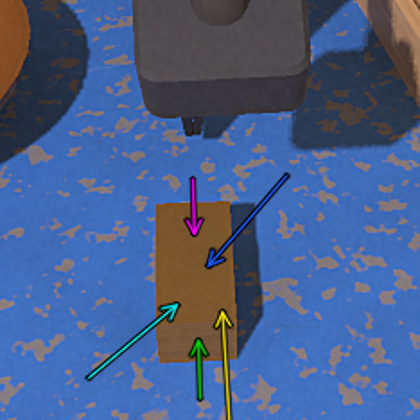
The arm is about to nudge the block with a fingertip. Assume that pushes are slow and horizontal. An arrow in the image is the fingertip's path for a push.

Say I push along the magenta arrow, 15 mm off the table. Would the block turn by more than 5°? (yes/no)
no
